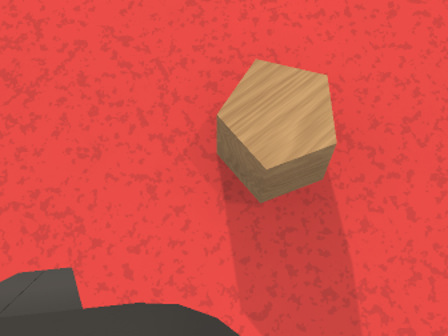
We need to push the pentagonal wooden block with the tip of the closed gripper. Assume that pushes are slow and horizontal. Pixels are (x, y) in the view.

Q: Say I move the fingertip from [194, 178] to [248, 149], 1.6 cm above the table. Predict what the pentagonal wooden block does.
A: It slides along with almost no turn.
